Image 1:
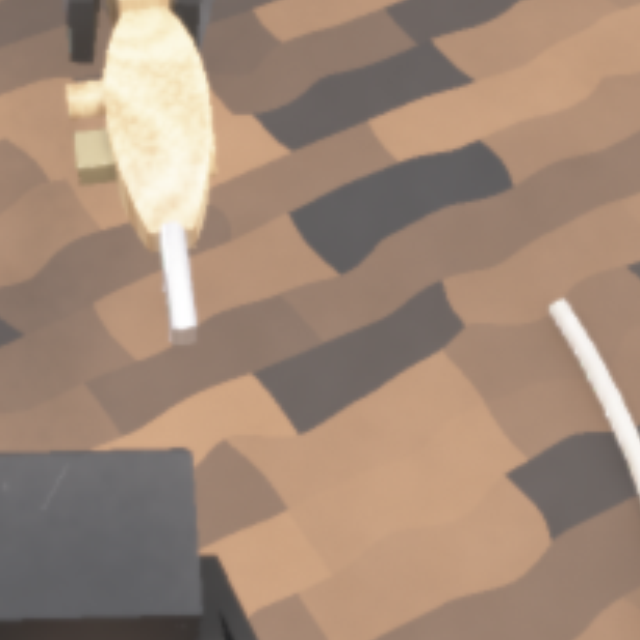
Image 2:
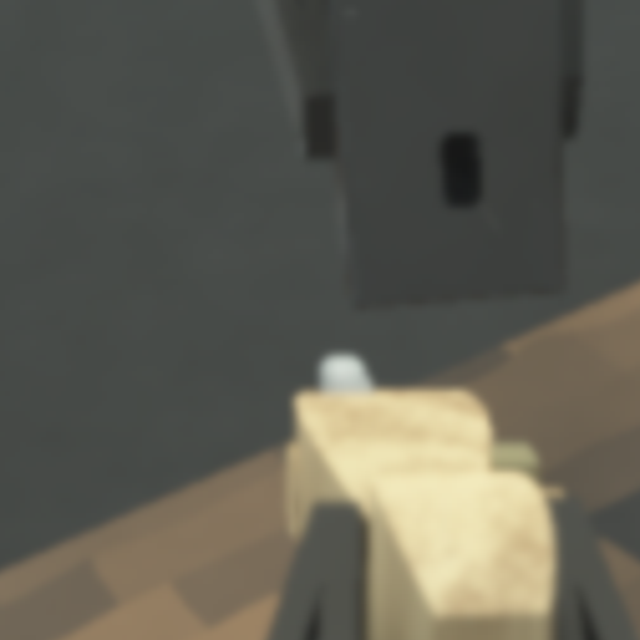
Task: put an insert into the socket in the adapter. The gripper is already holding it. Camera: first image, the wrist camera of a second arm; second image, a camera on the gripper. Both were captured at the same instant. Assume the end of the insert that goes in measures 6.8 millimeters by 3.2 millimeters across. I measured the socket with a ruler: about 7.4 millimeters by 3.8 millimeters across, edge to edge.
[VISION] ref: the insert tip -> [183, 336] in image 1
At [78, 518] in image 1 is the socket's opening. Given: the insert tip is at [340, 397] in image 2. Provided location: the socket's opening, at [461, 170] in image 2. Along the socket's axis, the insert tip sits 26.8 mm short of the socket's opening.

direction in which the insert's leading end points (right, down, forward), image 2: [-0.15, -0.24, 0.96]
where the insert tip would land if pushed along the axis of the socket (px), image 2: [322, 280]
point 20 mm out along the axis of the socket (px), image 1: [74, 352]
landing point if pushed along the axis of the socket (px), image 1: [196, 544]

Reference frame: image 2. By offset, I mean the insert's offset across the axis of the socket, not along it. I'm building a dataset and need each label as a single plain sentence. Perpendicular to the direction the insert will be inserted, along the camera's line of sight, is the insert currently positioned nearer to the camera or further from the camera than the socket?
It is positioned further from the camera.

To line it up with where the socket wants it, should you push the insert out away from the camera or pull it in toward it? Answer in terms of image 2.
Pull in

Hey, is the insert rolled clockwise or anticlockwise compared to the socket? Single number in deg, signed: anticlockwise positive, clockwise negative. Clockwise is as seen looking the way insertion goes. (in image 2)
-5
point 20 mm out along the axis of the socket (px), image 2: [488, 244]
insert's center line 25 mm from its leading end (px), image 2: [383, 491]

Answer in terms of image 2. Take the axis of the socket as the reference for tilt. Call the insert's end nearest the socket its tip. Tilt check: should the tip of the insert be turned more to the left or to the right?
right

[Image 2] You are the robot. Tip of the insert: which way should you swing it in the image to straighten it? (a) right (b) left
a

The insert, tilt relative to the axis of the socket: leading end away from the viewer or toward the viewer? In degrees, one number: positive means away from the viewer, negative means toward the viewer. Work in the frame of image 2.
7

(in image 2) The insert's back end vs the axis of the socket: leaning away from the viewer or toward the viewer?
toward
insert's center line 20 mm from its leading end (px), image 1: [165, 186]
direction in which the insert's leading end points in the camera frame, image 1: [0.10, 0.96, -0.25]

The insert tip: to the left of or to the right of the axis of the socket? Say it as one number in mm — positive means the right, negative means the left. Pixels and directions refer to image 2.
-14.8
